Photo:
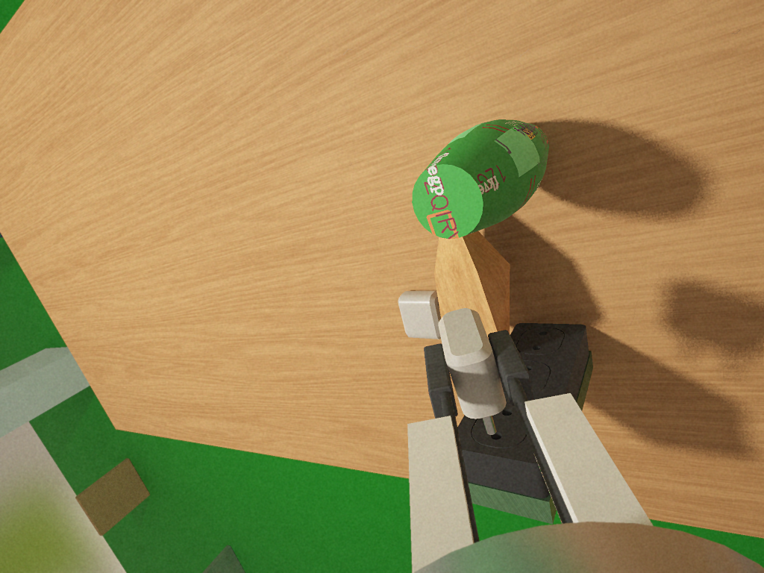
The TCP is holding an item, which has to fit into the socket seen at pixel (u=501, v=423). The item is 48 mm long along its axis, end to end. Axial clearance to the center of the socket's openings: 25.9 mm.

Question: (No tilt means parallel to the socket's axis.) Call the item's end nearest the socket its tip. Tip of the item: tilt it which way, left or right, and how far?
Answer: 4° to the left
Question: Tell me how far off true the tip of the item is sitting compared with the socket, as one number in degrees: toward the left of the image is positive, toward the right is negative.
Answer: -4°
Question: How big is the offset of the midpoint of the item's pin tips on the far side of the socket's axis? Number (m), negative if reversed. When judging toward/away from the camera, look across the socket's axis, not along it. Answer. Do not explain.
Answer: -0.0260
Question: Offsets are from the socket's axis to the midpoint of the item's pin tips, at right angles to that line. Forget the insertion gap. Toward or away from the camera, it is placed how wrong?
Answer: Too much toward the camera
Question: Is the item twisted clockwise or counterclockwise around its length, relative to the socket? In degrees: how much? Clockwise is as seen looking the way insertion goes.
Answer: 29 degrees counterclockwise
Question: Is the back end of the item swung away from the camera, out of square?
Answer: No
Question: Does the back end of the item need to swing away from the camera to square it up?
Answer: Yes
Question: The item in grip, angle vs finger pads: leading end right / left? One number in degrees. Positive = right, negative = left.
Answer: 4
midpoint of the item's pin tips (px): (487, 416)
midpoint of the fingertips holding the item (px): (467, 351)
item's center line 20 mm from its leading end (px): (477, 382)
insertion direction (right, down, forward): [0.25, 0.91, 0.32]
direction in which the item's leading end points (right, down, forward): [0.31, 0.85, 0.42]
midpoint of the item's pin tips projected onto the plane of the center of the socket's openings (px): (496, 461)
